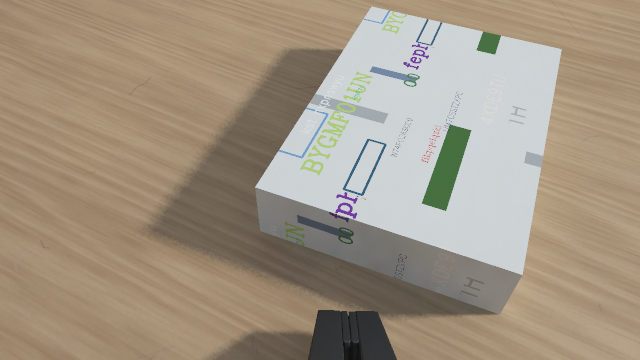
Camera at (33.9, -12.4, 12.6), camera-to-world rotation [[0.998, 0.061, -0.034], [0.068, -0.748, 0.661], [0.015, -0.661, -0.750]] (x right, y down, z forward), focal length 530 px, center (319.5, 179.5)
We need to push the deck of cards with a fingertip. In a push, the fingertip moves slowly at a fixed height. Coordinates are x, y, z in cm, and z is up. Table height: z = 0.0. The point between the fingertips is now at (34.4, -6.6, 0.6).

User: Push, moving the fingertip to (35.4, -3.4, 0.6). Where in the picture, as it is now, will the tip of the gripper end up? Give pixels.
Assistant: (388, 226)

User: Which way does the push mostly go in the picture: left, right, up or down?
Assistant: up

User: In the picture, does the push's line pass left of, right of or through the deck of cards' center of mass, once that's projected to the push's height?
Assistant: Through it

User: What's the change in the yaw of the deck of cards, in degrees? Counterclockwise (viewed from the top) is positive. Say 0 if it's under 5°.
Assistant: 0

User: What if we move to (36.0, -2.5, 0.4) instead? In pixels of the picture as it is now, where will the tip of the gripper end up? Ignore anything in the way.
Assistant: (405, 207)
